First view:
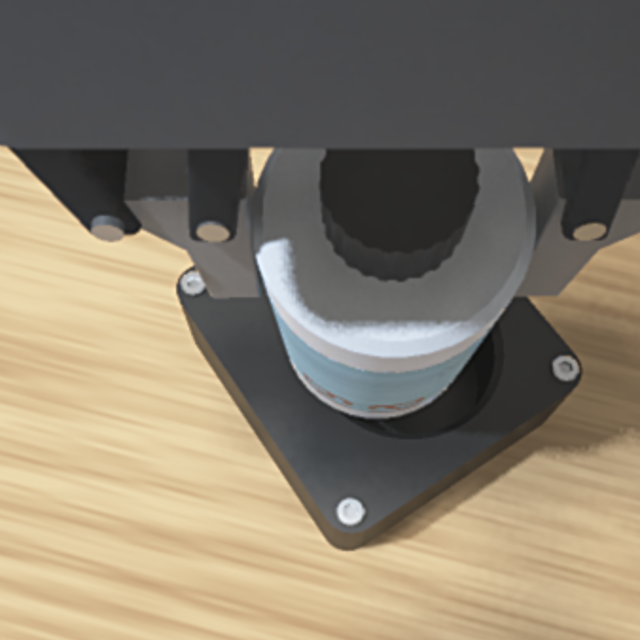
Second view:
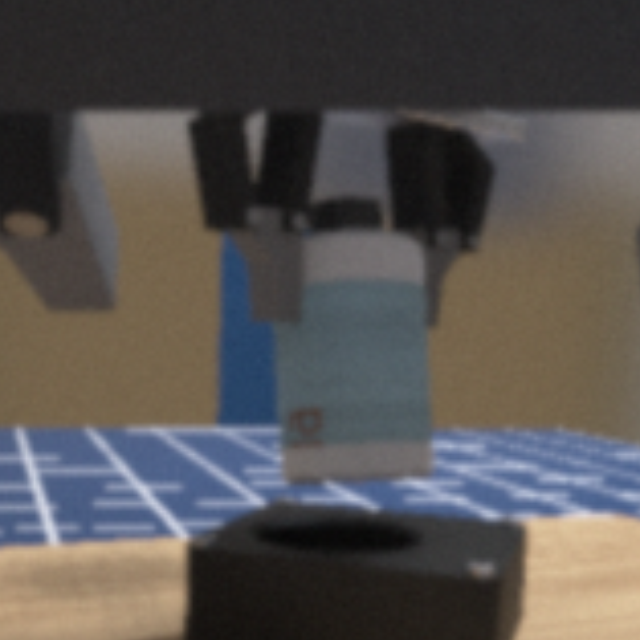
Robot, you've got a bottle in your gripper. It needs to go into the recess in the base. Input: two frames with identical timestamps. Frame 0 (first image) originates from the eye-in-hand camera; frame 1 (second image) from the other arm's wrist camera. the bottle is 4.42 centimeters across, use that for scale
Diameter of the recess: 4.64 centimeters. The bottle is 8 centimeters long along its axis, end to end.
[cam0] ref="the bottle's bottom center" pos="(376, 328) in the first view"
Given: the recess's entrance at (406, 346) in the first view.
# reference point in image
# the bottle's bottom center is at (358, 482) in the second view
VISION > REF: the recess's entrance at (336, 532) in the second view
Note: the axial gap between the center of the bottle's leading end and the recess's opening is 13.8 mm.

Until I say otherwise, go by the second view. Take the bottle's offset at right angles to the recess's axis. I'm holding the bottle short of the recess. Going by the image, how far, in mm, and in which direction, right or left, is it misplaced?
5.7 mm, right

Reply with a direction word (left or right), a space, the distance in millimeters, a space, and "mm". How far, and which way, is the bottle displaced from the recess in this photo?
right 5.7 mm

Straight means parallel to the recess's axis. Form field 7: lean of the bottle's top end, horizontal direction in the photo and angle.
Left, 5.3°

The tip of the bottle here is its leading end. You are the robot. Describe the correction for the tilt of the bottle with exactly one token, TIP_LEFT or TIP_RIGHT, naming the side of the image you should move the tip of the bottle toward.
TIP_LEFT

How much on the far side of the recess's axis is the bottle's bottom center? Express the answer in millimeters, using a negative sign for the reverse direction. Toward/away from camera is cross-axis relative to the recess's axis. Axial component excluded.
6.9

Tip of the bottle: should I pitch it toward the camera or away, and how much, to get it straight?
Away, 9.1°

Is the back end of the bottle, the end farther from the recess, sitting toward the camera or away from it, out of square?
Away from it
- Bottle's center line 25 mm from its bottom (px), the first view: (381, 297)
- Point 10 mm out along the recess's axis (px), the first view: (411, 329)
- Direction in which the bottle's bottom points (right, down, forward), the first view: [0.01, 0.16, 0.99]
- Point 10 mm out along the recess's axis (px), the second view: (337, 498)
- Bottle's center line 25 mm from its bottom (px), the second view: (353, 396)
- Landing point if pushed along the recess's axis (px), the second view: (356, 528)
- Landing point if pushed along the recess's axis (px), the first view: (372, 351)
